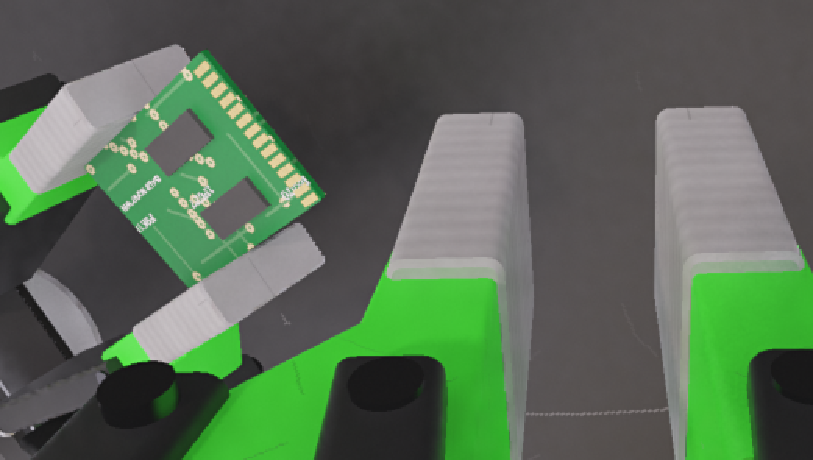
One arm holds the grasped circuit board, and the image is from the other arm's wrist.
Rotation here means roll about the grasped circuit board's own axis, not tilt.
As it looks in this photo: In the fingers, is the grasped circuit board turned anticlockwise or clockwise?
Anticlockwise
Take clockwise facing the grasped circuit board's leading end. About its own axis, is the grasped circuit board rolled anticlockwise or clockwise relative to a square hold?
Anticlockwise
